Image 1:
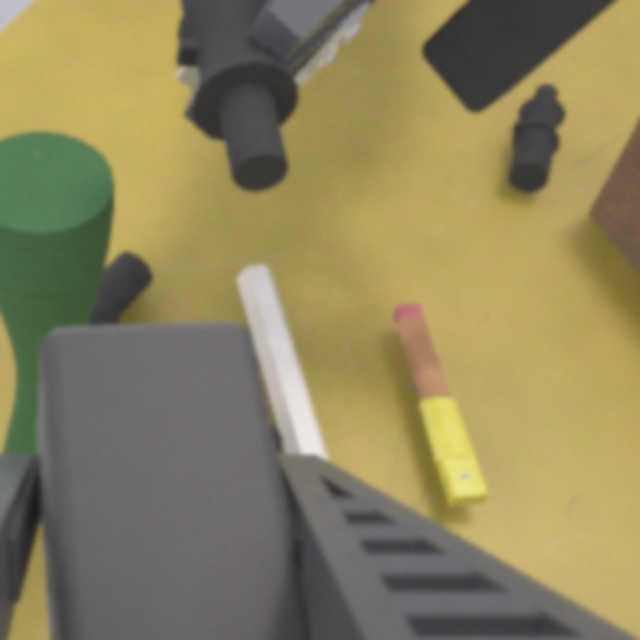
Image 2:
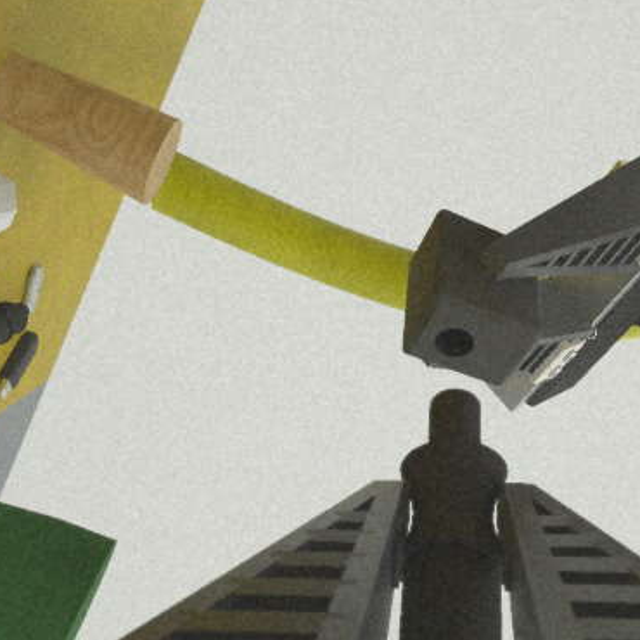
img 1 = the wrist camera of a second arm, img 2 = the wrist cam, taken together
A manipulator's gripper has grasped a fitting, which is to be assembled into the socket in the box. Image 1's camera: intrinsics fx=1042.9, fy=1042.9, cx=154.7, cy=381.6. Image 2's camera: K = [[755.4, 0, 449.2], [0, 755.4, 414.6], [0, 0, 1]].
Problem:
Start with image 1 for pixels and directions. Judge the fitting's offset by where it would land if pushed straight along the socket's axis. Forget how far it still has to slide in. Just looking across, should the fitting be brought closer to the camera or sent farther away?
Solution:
closer
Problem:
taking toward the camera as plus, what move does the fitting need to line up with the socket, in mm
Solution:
+17.7 mm
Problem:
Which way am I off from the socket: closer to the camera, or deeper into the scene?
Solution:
Deeper into the scene.
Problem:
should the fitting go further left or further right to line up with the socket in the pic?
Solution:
further left
